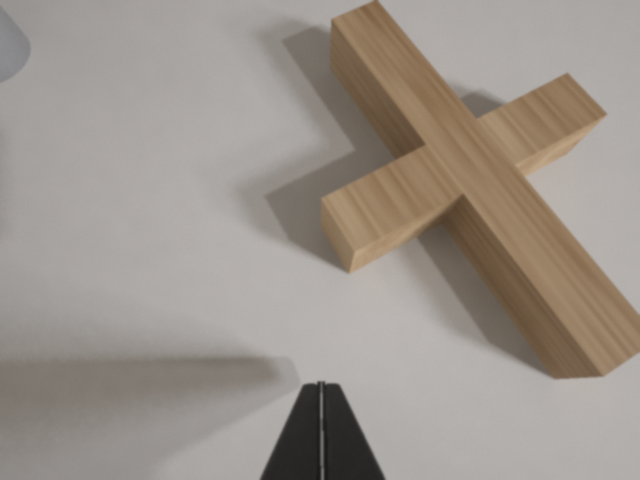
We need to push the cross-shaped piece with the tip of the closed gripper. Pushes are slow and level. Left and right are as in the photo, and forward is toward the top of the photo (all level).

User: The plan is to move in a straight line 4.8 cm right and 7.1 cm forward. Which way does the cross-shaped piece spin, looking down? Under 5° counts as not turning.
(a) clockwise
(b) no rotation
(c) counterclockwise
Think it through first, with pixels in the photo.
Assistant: The push goes from [321, 393] to [474, 150].
In the photo, it goes mostly up.
The center of mass is at [458, 173].
The push's line passes through the center of mass.
Pushing up, through the center of mass, slides it with almost no turn.
Answer: b

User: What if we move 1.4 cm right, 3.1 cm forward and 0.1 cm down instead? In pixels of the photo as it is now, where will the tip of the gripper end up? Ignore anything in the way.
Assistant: [372, 274]
